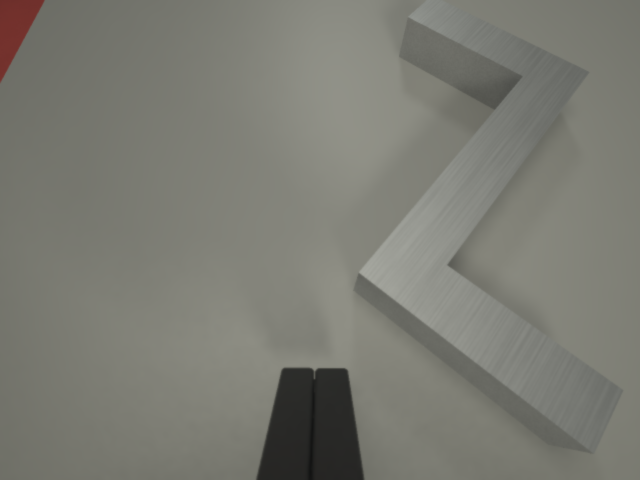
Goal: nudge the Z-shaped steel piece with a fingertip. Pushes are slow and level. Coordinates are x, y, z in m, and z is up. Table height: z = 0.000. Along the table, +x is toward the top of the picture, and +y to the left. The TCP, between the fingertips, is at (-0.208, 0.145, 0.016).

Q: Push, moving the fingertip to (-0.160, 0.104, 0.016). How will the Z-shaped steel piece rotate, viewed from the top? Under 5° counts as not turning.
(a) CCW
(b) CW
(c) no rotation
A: c
